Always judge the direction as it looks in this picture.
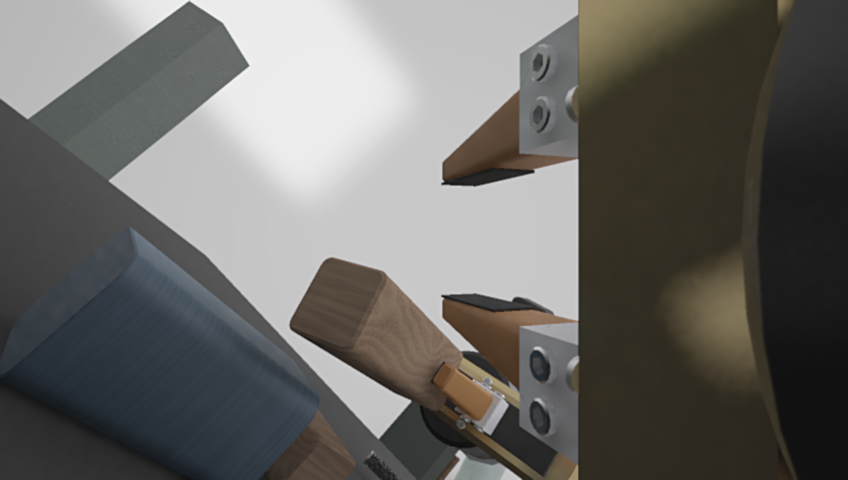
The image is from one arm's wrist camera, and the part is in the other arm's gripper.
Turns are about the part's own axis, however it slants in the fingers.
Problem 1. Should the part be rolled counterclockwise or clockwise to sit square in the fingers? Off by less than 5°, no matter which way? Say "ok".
Clockwise

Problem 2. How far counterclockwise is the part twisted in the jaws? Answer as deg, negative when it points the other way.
12

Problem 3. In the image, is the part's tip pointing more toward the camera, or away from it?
Toward
